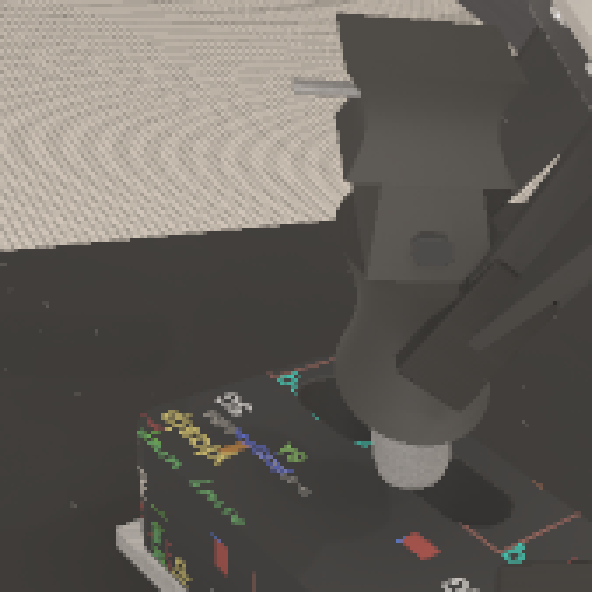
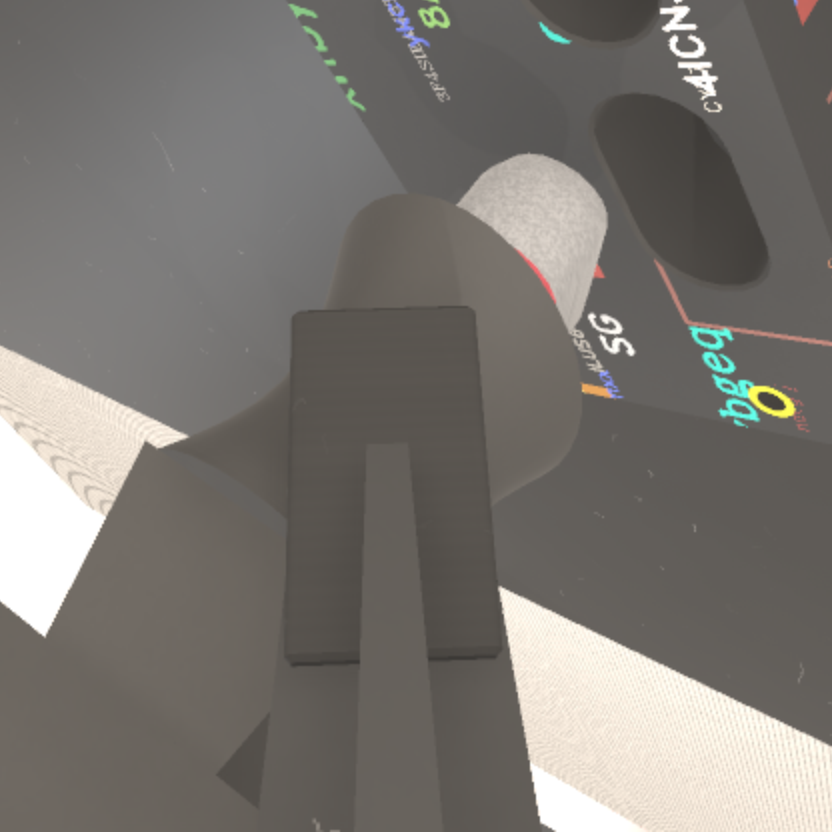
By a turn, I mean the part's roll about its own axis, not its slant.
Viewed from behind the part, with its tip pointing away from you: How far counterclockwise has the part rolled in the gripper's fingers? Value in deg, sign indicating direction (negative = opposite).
0
